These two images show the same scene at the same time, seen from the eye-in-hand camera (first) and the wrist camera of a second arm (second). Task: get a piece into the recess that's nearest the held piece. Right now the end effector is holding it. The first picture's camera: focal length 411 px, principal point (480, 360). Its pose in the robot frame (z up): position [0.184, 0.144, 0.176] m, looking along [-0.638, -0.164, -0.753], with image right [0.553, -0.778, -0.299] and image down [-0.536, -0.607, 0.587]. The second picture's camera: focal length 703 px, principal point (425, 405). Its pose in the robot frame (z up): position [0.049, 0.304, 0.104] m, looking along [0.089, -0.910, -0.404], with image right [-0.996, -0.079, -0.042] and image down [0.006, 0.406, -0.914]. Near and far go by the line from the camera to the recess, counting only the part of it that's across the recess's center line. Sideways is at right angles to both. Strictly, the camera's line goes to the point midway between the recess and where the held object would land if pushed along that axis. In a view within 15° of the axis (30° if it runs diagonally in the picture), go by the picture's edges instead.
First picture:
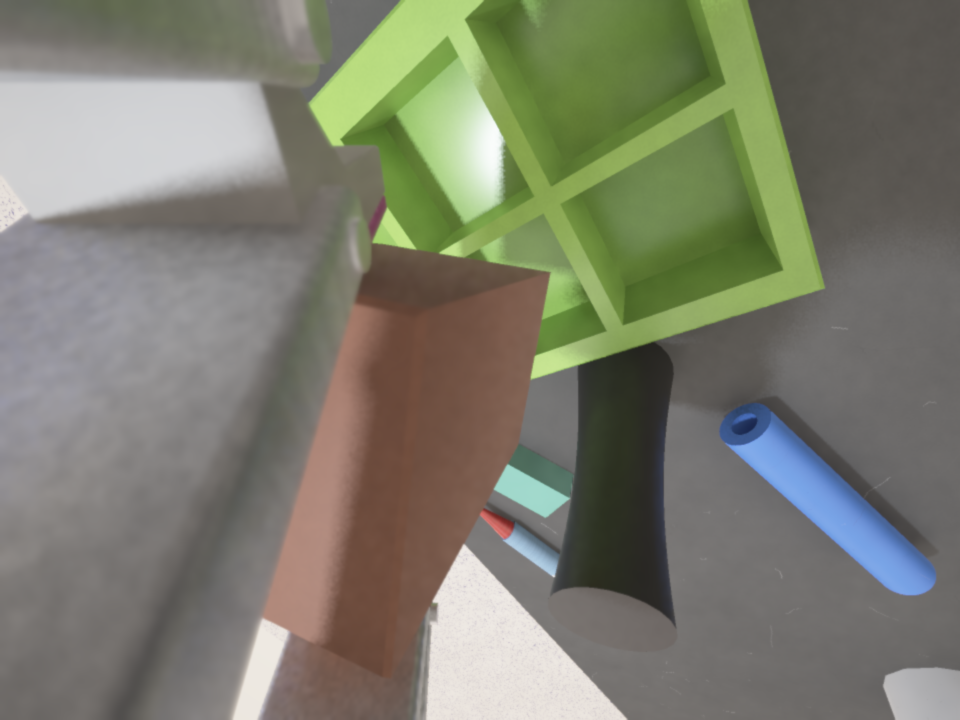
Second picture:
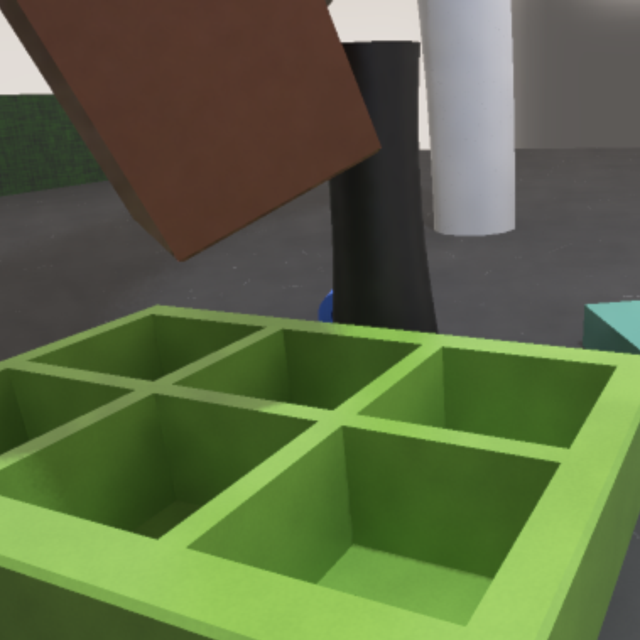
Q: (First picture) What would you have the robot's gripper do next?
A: Swing the piece's tail end 10.8 degrees right and 19.1 degrees away from the camera, pivoting on its leading end. Roll it 35.4 degrees counterclockwise, as seen from its tail end. Shift the piece 13 mm right and 7 mm away from the camera. Then slide it straight in.
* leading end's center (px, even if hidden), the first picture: (451, 343)
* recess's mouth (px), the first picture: (518, 302)
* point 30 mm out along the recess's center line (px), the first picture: (498, 344)
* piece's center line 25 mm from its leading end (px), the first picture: (410, 365)
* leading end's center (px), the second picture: (249, 188)
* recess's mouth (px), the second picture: (303, 363)
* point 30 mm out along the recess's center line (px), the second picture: (291, 258)
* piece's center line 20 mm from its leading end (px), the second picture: (206, 105)
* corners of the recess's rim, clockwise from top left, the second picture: (170, 384), (282, 328), (423, 344), (333, 410)
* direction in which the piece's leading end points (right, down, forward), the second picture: [0.33, 0.74, 0.58]
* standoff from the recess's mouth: 50 mm
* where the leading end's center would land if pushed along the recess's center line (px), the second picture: (275, 382)
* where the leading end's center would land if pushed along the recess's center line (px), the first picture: (496, 271)
